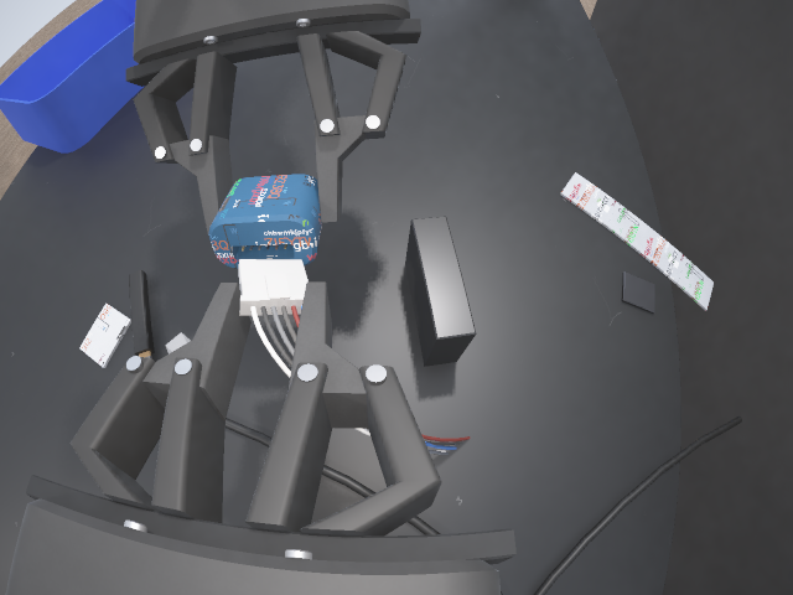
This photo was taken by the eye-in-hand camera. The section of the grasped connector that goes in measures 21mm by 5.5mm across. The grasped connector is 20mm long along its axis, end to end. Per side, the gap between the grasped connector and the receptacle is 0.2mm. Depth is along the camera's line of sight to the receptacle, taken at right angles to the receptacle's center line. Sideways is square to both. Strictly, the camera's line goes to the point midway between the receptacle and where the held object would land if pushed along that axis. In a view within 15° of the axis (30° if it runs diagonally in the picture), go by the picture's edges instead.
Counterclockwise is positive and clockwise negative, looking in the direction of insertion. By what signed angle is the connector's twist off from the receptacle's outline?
-17°
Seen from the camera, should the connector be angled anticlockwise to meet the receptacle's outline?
Yes
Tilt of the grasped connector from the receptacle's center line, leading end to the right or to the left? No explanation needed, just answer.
left
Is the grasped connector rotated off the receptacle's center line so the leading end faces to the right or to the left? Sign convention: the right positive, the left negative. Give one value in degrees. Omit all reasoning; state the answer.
-16
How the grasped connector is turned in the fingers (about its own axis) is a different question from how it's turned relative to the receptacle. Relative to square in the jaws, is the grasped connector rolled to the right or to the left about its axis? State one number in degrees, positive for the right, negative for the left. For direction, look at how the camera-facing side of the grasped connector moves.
17
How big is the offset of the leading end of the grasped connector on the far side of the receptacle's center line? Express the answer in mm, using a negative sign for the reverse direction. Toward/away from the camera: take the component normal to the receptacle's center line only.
2
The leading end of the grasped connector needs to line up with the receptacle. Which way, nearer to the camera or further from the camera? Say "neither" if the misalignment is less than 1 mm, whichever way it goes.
nearer
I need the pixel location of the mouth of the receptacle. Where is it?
[262, 252]
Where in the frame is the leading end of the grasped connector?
[270, 265]
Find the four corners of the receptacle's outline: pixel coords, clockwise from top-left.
[230, 246], [292, 244], [295, 258], [234, 259]
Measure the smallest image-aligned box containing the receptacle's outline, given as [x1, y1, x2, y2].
[230, 244, 295, 259]
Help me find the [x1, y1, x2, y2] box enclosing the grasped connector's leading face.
[238, 258, 302, 272]
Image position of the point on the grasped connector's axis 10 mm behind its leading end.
[274, 285]
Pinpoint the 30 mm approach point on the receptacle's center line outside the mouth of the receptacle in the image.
[241, 320]
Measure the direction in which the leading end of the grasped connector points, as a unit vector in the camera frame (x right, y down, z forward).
[-0.32, -0.67, 0.67]
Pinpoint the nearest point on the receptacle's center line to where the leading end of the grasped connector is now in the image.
[260, 258]
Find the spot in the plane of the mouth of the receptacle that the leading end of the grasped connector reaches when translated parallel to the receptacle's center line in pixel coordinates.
[272, 259]
